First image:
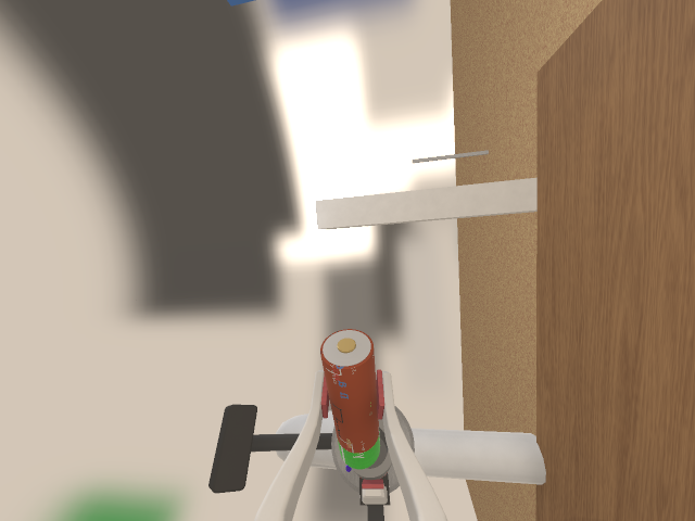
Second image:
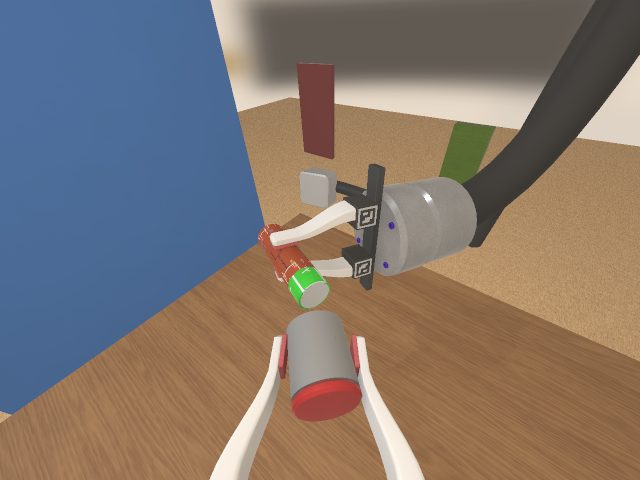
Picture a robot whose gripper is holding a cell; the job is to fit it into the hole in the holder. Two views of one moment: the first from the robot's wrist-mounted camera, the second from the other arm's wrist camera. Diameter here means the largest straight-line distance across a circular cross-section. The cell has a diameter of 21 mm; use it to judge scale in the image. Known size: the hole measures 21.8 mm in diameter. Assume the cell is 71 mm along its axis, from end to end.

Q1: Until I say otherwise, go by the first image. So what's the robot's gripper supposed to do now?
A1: Swing the cell's tail end 21° toward the bottom of the picture, pivoting on its tip. Shift the cell 4.3 mm to the right and 3.0 mm toward the top of the picture. Then guide it straight in.
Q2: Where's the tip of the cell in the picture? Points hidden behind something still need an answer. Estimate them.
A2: x=359, y=446
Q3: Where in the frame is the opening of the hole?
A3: x=369, y=445
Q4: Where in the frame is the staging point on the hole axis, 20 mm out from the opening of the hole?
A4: x=367, y=439
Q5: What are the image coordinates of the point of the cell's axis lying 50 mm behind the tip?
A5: x=351, y=381
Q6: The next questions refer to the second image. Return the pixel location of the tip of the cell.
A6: x=315, y=295
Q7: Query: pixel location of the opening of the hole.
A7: x=314, y=328
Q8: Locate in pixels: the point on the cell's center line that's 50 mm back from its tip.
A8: x=281, y=249
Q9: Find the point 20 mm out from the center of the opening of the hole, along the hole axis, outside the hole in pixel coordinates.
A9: x=309, y=299
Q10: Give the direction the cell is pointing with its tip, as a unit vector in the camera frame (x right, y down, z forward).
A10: [0.51, 0.53, -0.68]
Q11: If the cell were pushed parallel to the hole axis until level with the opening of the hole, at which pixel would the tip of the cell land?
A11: x=320, y=322
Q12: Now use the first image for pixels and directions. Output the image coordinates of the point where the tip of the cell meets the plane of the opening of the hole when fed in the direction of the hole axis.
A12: x=361, y=451
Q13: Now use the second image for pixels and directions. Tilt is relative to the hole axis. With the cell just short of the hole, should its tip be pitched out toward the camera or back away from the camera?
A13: Out toward the camera
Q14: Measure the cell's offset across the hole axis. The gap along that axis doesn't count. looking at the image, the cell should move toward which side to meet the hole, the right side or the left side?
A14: the left side
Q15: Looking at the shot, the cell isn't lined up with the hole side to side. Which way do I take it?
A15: Left
